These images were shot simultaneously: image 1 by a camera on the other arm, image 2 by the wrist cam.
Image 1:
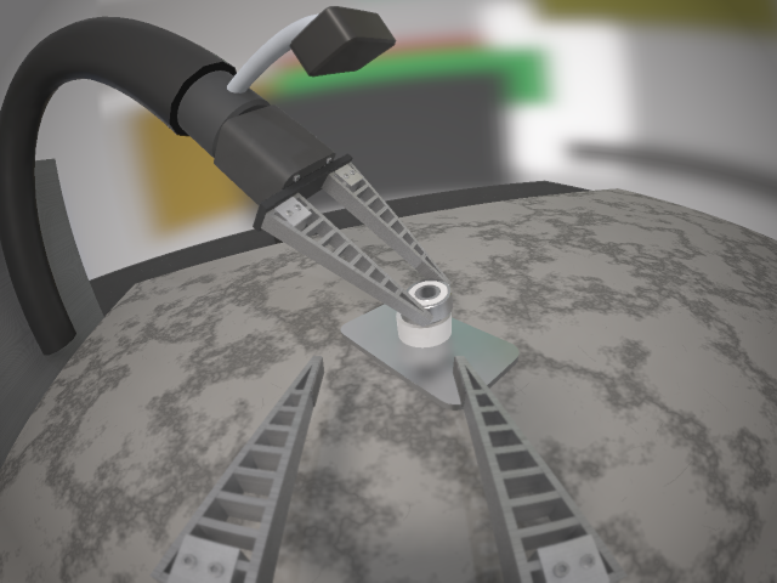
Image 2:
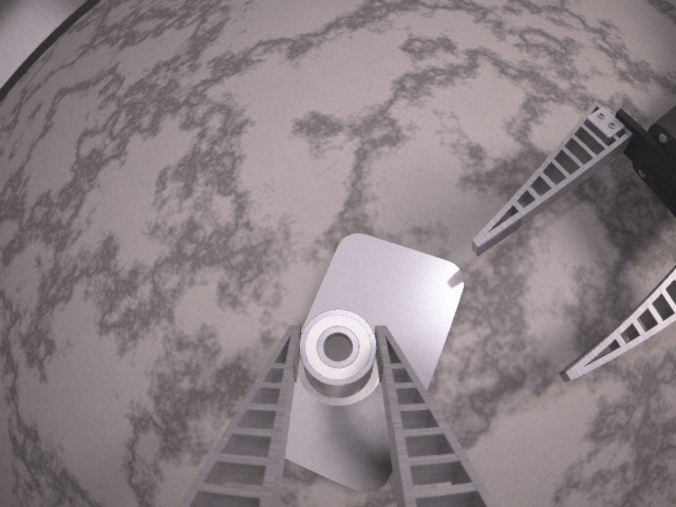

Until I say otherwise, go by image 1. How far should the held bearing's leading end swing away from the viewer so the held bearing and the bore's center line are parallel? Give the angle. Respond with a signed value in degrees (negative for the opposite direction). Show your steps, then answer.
Leading end at (430, 307)
10 mm back along its center line: (428, 295)
If it were straight, that would be at (429, 294)
The difference has a component of 1.1 px toward the viewer
At about 0.68 px/mm, that's 1.1 / 0.68 = 1.6 mm
Its tail end leans asin(1.6 / 10) = 9° that way, so its leading end points away from the viewer
Answer: -9

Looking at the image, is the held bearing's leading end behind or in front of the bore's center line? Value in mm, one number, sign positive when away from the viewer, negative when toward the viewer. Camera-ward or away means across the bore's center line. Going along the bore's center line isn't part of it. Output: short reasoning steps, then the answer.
Leading end at (430, 307), bore at (423, 313)
Gap along the axis ≈ 6.4 mm
Pushed straight in, it lands at (430, 315)
Its miss has a component of 2.5 px toward the viewer
Scale that way ≈ 0.72 px/mm
Offset = 2.5 / 0.72 = 3.5 mm
Answer: -3.5

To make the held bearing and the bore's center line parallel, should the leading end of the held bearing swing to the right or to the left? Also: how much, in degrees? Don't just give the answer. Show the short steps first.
Leading end at (430, 307)
10 mm back along its center line: (428, 295)
If it were straight, that would be at (429, 294)
The difference has a component of 1.1 px to the left
At about 1.48 px/mm, that's 1.1 / 1.48 = 0.7 mm
Its tail end leans asin(0.7 / 10) = 4° that way, so its leading end points to the right
Answer: left, 4°
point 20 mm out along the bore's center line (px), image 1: (421, 287)
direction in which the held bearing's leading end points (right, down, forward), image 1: [0.20, 0.80, 0.57]
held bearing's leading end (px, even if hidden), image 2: (338, 349)
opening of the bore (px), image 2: (337, 363)
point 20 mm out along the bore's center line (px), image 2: (328, 361)
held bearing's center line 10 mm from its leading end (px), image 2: (338, 347)
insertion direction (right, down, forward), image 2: [0.18, 0.34, 0.92]
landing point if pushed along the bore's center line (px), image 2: (340, 350)

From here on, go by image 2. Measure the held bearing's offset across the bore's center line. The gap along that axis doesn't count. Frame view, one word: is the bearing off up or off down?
up

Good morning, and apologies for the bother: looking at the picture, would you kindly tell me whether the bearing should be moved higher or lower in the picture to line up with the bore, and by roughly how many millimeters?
Lower, by 5.8 mm
